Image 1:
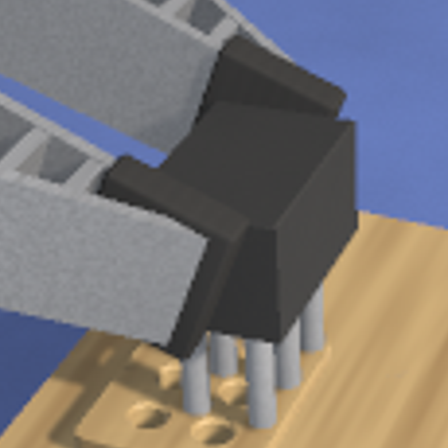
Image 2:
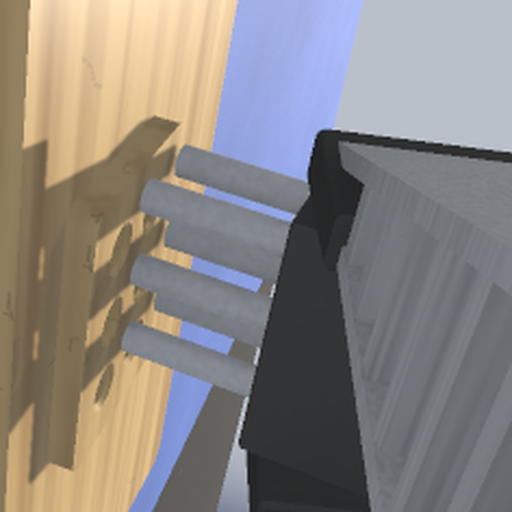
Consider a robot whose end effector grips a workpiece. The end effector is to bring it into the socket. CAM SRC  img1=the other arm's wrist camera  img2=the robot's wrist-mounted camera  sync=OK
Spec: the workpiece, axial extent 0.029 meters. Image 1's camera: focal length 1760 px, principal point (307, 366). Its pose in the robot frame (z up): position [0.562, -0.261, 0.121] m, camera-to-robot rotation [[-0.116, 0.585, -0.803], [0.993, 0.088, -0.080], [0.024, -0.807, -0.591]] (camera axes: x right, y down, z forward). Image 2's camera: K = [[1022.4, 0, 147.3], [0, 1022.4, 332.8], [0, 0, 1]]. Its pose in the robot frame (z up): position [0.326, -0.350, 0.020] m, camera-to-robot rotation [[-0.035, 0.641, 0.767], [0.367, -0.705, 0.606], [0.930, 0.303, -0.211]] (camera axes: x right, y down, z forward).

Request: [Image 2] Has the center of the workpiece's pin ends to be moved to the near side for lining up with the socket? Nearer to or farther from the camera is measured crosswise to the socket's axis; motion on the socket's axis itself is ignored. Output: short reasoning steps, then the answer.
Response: Image 2: leading end at (153, 249), socket at (128, 299)
Image 1: leading end at (256, 375), socket at (207, 384)
Let g be the gap along the axis, d the offset away from image 2's camera, and s the offset downward in image 2
s ≈ -5.3 mm
In image 2 it looks 0.9 mm out along the axis: 0.97 g + 0.24 d + 0.01 s = 0.9
In image 1 it looks 1.0 mm out along the axis: 0.8 g - 0.51 d - 0.32 s = 1.0
Solving: g = 0.5 mm, d = 2.1 mm
=> yes
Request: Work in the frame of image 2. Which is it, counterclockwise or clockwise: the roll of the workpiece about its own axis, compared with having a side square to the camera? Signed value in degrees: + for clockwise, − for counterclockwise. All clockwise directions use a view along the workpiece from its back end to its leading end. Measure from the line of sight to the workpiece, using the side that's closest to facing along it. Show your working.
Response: Across its leading end, its midline runs from (143, 323) to (166, 166)
Square to the camera, that would run from (124, 337) to (184, 160)
So it's rolled about 34° counterclockwise
=> -34
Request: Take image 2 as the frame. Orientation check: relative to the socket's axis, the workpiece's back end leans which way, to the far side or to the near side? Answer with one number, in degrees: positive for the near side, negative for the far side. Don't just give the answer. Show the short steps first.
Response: Leading end at (153, 249)
10 mm back along its center line: (250, 282)
If it were straight, that would be at (251, 279)
The difference has a component of 0.7 px to the near side
At about 1.41 px/mm, that's 0.7 / 1.41 = 0.5 mm
Its back end leans asin(0.5 / 10) = 3° that way, so its leading end points to the far side
=> 3
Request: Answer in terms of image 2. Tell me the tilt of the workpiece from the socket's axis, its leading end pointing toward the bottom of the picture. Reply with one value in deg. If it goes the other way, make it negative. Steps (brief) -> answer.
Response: Leading end at (153, 249)
10 mm back along its center line: (250, 282)
If it were straight, that would be at (251, 279)
The difference has a component of 3.3 px toward the bottom of the picture
At about 10.56 px/mm, that's 3.3 / 10.56 = 0.3 mm
Its back end leans asin(0.3 / 10) = 2° that way, so its leading end points toward the top of the picture
=> -2
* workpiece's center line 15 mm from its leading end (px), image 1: (249, 266)
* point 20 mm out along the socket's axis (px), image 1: (206, 238)
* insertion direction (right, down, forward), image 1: [-0.02, 0.81, 0.59]
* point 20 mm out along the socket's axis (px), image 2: (330, 364)
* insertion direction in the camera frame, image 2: [-0.93, -0.30, 0.21]
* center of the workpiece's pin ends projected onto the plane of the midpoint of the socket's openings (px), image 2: (149, 248)
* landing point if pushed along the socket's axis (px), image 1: (256, 378)
